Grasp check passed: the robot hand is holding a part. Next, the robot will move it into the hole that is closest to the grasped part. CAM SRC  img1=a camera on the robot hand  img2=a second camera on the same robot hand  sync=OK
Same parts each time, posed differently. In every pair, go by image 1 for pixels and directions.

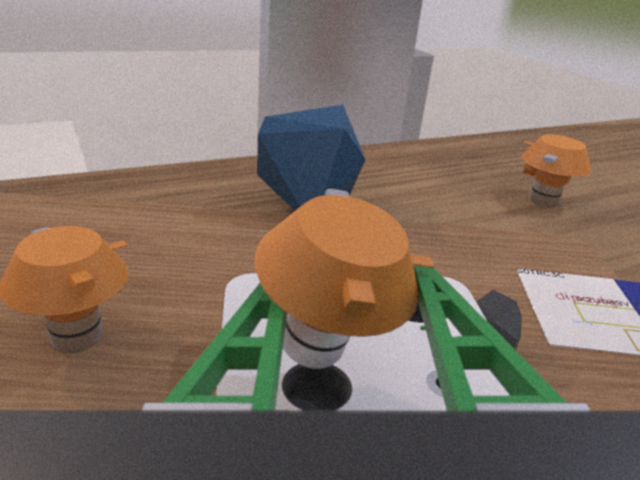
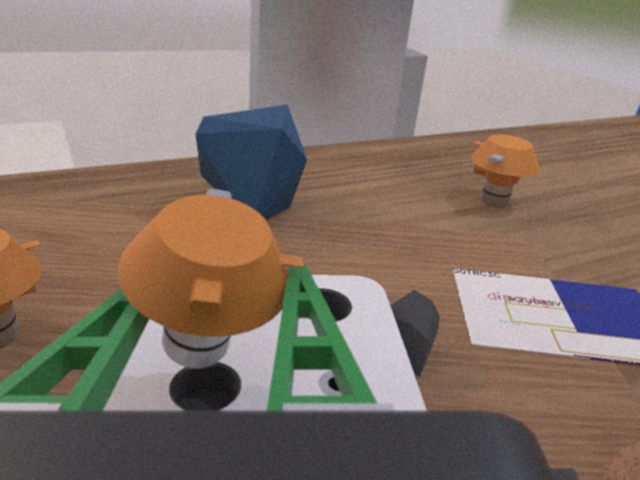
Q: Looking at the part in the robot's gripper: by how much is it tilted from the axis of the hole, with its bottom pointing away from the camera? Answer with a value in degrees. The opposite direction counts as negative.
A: +7

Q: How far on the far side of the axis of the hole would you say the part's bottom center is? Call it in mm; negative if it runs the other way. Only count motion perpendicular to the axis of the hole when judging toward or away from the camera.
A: +1
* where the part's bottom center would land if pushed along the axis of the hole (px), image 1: [307, 380]
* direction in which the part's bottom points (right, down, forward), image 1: [-0.25, 0.77, 0.59]

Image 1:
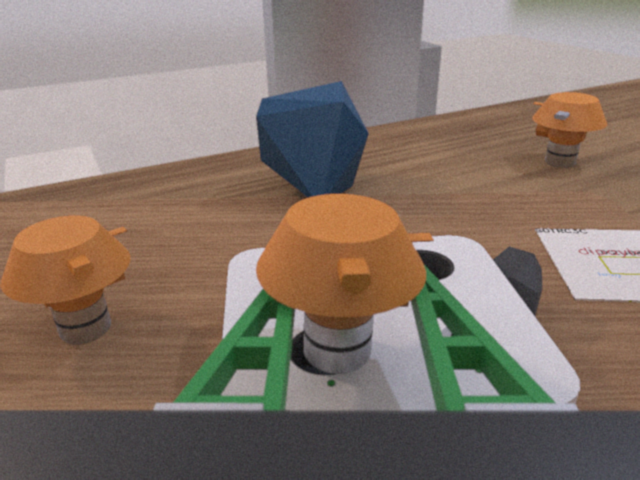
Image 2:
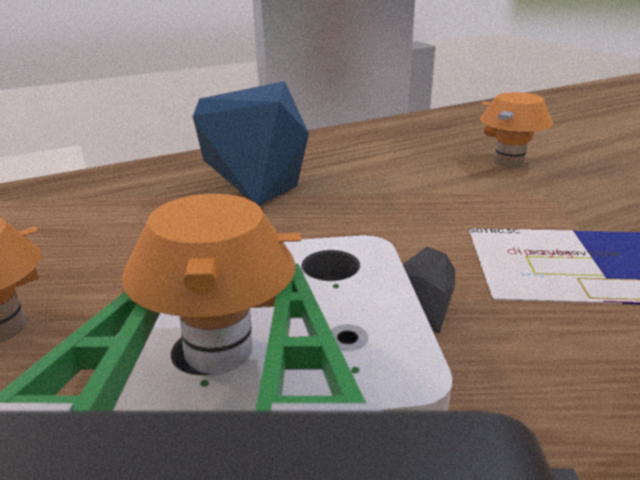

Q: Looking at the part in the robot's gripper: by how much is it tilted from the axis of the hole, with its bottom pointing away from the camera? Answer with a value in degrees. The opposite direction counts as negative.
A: -1

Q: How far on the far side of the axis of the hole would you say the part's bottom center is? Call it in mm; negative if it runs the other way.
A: -2
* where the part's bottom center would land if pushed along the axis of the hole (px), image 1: [337, 353]
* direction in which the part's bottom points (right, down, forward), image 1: [-0.02, 0.88, 0.47]

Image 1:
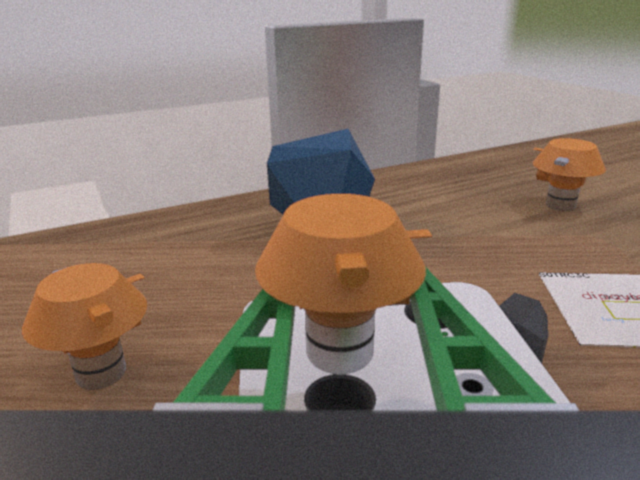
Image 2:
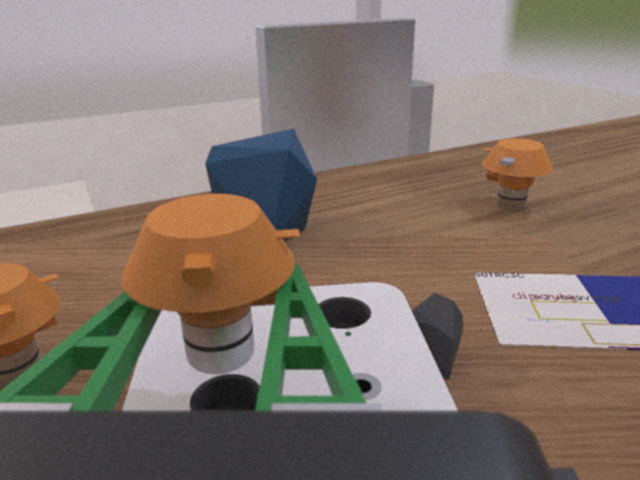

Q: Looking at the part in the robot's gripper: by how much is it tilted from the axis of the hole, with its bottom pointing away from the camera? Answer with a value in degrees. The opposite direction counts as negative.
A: 0

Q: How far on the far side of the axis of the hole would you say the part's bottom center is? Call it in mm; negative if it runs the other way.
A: 0
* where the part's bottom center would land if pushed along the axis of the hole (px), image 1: [339, 397]
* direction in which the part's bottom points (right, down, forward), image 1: [0.02, 0.90, 0.44]

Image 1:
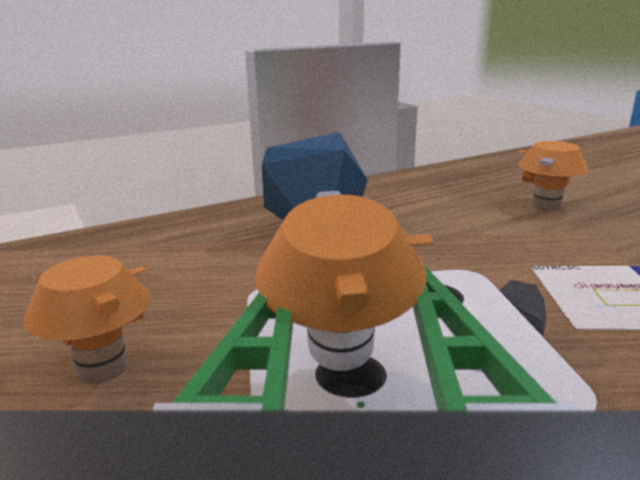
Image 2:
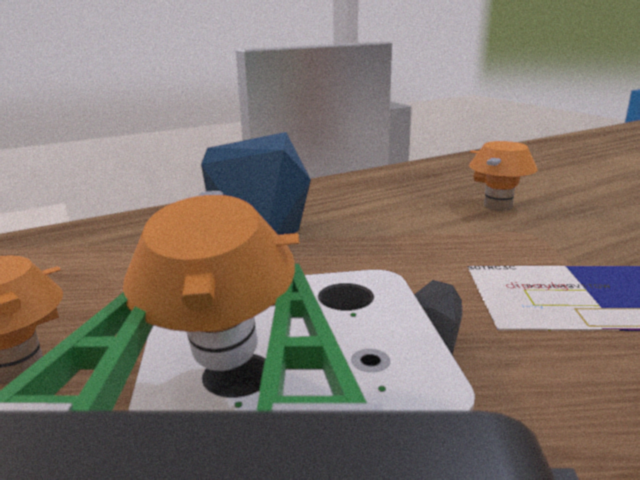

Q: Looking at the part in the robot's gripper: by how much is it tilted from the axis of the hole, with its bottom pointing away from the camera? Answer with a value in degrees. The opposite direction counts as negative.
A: +12

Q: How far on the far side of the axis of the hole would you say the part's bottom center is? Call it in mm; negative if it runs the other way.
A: -1
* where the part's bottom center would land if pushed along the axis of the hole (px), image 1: [341, 375]
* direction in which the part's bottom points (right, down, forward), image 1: [0.03, 0.81, 0.59]

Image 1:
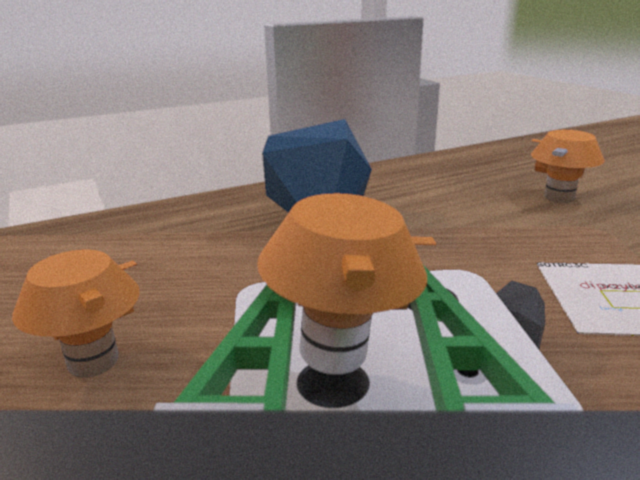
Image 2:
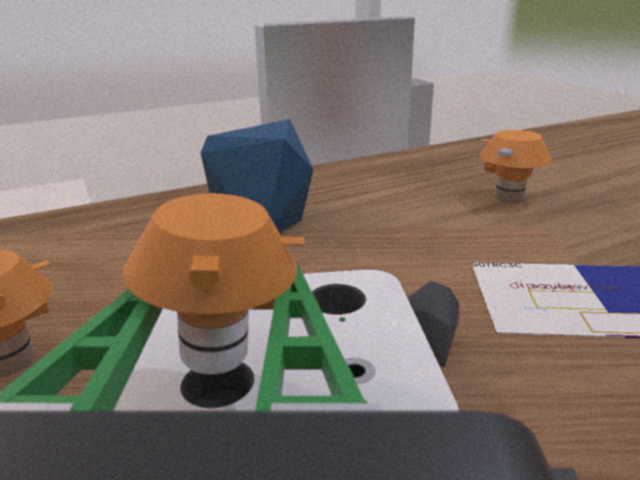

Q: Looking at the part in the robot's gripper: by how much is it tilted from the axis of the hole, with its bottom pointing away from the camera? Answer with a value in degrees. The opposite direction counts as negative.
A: 0

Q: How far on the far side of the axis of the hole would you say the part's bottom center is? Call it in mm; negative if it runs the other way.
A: 0
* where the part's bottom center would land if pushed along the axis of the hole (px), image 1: [333, 381]
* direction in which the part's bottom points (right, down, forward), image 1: [-0.08, 0.89, 0.44]
